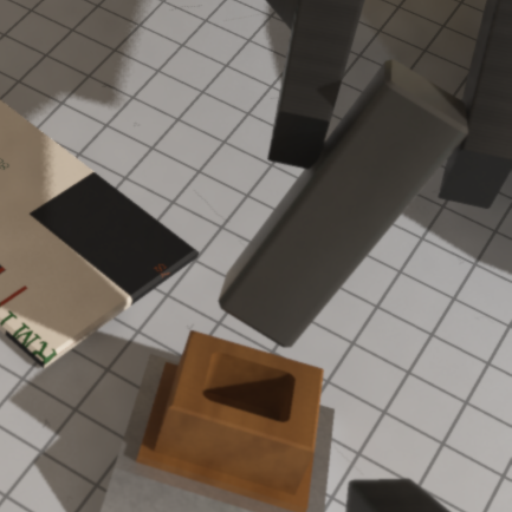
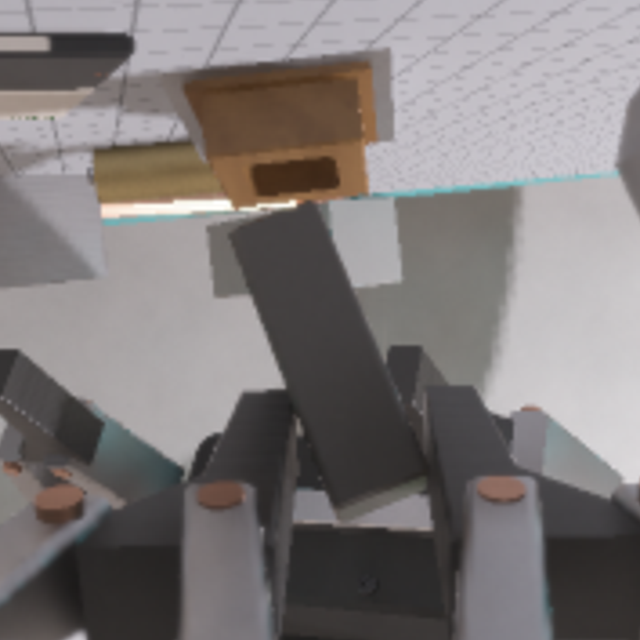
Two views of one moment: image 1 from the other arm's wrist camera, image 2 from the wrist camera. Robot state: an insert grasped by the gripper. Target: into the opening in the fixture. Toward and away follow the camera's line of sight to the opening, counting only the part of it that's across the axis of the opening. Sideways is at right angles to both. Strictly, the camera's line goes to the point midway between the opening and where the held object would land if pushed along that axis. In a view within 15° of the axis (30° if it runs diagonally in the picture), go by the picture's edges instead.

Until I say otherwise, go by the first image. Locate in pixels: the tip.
[256, 311]

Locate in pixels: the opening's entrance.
[249, 386]

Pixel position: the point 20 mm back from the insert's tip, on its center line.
[341, 203]

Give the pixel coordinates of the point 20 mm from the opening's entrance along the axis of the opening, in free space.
[294, 273]

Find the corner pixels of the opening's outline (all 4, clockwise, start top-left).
[213, 349], [296, 374], [288, 424], [201, 398]

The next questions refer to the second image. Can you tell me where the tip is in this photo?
[275, 231]

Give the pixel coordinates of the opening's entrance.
[292, 177]

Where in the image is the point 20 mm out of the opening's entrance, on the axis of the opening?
[305, 317]

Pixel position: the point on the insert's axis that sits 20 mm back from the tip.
[330, 367]

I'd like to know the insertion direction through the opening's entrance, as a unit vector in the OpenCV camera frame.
[-0.09, -0.97, 0.23]

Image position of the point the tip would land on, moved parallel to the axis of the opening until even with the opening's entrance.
[270, 165]

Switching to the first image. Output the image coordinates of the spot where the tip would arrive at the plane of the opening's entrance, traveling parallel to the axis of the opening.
[237, 361]

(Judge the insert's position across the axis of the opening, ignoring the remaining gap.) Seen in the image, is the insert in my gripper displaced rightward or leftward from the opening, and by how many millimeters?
Leftward, 2.9 mm

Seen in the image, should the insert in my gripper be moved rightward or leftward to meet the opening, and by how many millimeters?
Rightward, 2.9 mm

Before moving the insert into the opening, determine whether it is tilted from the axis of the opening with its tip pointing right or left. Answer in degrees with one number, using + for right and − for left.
-16

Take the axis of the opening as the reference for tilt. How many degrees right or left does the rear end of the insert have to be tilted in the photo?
16° left.

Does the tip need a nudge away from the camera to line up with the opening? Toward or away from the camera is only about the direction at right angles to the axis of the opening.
No

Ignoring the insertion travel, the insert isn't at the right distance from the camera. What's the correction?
Bring it closer to the camera.

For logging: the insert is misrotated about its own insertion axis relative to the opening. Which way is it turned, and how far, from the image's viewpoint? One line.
clockwise 3 degrees

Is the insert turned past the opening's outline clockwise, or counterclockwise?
clockwise

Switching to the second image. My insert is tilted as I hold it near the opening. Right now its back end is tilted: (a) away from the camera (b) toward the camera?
b

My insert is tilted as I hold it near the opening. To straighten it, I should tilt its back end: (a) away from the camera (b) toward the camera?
a

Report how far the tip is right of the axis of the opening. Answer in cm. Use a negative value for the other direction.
-0.29

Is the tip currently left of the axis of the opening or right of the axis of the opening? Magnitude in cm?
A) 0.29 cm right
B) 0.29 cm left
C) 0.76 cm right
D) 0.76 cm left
B
